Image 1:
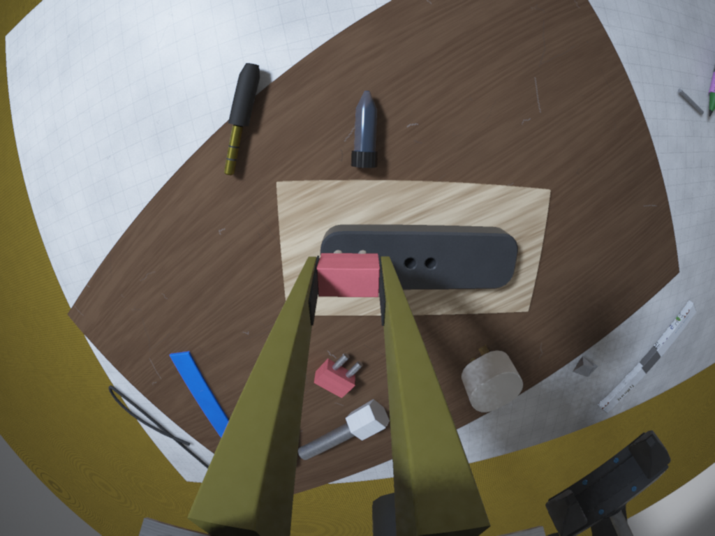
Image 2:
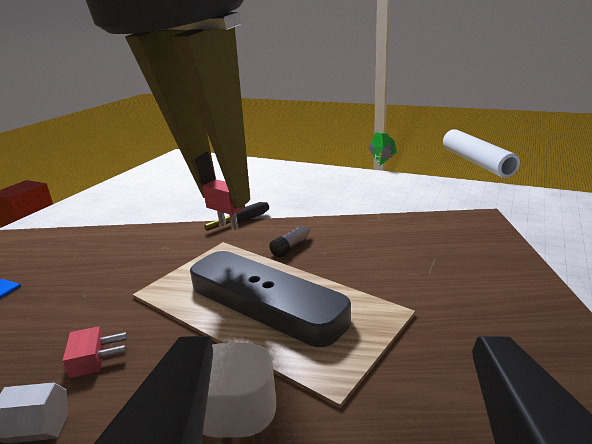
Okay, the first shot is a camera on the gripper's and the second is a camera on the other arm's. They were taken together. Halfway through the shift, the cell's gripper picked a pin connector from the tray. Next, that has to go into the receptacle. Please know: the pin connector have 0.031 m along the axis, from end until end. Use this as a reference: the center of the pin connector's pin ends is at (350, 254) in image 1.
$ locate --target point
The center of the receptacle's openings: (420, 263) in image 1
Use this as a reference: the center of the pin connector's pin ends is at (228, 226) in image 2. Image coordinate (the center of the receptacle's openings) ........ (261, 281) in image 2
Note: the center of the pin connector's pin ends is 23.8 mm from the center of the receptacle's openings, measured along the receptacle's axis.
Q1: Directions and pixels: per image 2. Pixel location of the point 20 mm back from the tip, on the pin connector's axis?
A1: (224, 200)

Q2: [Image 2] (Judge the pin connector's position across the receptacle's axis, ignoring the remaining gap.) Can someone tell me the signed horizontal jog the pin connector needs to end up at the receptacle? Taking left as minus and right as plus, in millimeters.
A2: +17 mm

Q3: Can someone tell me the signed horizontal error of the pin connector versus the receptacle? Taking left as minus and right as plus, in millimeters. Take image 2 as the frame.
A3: -17 mm

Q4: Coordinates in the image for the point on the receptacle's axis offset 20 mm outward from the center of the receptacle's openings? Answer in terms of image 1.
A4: (427, 278)

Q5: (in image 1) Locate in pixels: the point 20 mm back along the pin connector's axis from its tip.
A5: (349, 271)

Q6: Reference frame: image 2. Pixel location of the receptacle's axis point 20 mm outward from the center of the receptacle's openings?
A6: (258, 255)

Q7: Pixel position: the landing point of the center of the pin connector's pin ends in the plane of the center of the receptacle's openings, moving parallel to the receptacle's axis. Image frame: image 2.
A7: (232, 256)

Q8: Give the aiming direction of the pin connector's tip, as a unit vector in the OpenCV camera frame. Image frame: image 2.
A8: [0.07, 0.89, 0.45]

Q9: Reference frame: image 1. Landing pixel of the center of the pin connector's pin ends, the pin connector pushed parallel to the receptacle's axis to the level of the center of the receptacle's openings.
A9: (351, 239)

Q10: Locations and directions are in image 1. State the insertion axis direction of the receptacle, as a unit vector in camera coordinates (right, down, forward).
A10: [0.00, -0.39, 0.92]

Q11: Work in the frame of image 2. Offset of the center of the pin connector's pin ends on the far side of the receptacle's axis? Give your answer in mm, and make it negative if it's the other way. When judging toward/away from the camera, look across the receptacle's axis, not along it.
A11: 39

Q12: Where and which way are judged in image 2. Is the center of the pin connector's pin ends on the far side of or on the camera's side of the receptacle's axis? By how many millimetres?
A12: 39 mm to the far side

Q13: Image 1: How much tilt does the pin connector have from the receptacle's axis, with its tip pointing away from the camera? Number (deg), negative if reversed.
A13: -1

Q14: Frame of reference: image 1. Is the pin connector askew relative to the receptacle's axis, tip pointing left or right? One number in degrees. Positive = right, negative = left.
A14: 1
